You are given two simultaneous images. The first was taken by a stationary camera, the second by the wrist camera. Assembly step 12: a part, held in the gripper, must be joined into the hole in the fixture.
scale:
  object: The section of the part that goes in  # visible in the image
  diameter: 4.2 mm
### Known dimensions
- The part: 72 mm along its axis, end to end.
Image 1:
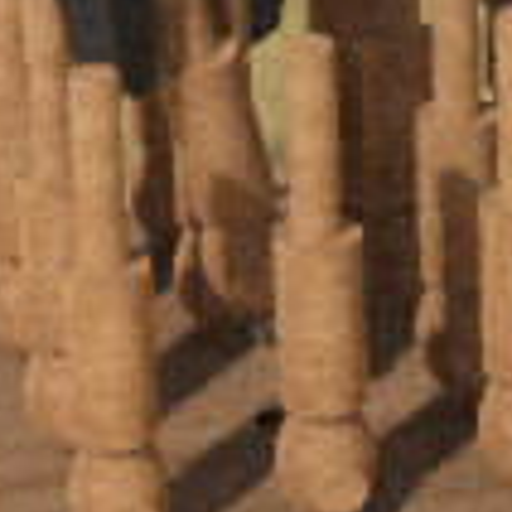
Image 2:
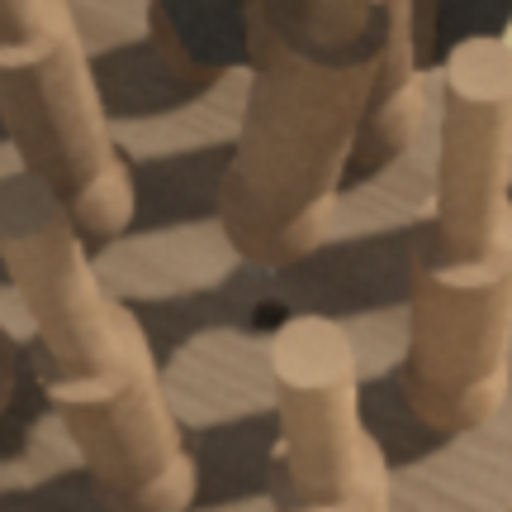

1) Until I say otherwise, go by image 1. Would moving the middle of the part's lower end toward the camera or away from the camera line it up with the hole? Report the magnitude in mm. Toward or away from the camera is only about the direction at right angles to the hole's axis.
0.0 mm
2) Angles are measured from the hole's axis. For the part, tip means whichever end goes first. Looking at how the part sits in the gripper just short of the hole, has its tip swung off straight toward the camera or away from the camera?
Its tip has swung 9° away from the camera.
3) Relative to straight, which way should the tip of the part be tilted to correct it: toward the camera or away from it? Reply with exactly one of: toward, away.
toward
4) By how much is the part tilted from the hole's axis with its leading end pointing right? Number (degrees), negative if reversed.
10
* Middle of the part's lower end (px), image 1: (273, 338)
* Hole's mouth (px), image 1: (272, 418)
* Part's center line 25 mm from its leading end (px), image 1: (231, 187)
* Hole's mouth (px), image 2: (269, 314)
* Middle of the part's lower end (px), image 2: (258, 264)
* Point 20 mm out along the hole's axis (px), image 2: (254, 233)
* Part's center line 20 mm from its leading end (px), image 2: (284, 174)
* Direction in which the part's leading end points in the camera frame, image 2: [-0.20, 0.27, 0.94]
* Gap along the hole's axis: 12.1 mm
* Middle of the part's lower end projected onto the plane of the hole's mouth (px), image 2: (266, 311)
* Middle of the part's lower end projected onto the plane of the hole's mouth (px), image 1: (277, 418)
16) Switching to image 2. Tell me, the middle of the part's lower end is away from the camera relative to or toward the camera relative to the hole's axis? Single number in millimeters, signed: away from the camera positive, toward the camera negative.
0.5
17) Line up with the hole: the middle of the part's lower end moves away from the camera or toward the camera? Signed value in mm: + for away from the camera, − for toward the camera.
-0.5
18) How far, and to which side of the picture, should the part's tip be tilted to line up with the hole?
13° to the right
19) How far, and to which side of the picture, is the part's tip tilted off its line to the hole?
13° to the left
